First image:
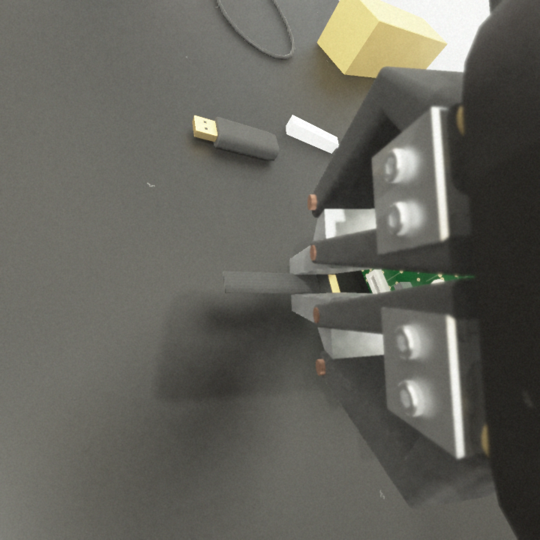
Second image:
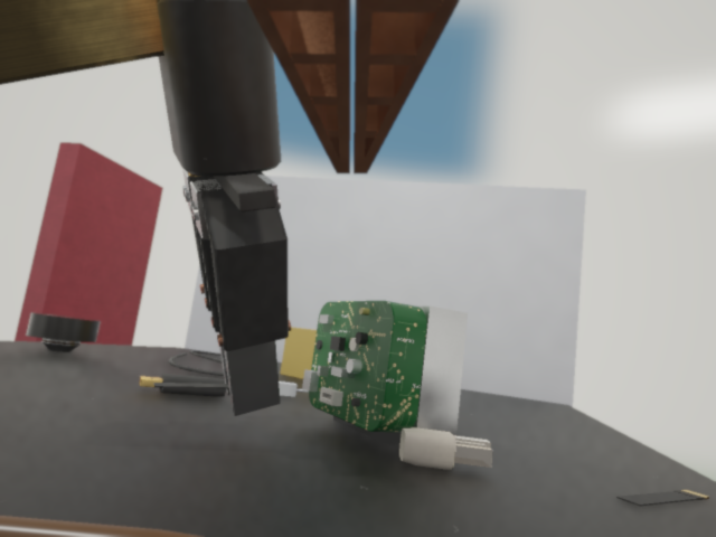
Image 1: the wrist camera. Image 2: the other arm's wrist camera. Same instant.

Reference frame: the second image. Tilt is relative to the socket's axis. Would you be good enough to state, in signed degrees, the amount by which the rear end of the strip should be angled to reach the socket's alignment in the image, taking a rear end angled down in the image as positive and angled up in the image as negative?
-3°
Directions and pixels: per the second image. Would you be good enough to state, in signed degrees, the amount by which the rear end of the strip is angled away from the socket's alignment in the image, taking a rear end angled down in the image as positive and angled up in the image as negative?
+3°
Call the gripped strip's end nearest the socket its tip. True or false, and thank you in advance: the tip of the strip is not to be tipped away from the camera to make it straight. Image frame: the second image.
False
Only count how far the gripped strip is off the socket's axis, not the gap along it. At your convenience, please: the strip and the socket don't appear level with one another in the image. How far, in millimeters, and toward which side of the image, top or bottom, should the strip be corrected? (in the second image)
Toward the bottom, 3 mm
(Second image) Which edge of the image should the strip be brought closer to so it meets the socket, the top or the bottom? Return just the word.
bottom
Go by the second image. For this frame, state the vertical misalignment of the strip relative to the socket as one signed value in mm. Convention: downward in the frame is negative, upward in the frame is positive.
+3 mm
